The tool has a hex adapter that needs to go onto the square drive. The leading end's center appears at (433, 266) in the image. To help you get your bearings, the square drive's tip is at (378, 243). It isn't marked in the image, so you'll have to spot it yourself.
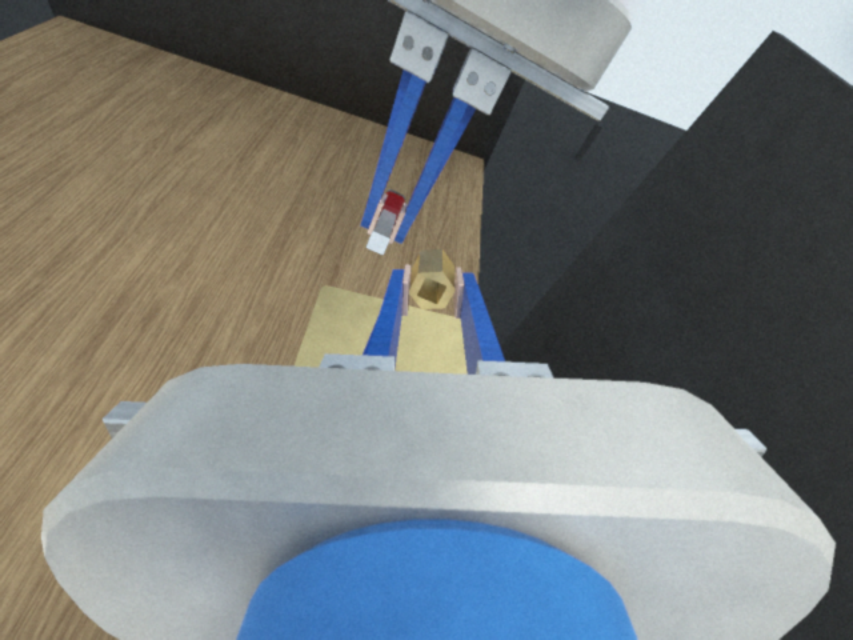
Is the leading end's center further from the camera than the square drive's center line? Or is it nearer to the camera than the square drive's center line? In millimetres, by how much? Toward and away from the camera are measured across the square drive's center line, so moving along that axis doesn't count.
further, 1 mm
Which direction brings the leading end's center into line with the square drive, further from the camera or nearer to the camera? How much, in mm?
nearer, 1 mm
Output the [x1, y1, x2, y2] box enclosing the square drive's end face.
[366, 231, 389, 254]
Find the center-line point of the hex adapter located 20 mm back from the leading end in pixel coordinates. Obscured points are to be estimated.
(432, 286)
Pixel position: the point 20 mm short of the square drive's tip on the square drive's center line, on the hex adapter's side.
(373, 255)
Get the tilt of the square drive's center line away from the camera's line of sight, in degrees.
18°
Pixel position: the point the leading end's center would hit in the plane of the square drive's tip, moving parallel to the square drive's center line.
(432, 253)
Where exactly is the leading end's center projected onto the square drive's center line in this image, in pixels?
(373, 255)
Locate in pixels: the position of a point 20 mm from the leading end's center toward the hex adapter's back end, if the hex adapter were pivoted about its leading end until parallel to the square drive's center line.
(434, 282)
